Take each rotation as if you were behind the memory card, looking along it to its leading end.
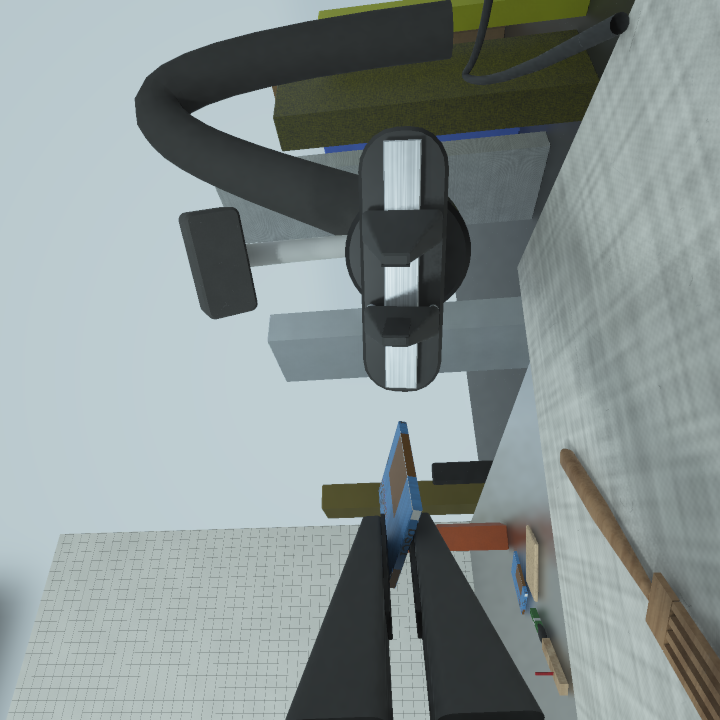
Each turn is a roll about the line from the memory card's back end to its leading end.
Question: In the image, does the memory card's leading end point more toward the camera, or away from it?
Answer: away
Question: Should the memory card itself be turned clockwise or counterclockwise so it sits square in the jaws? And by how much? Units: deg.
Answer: counterclockwise, 16.6°
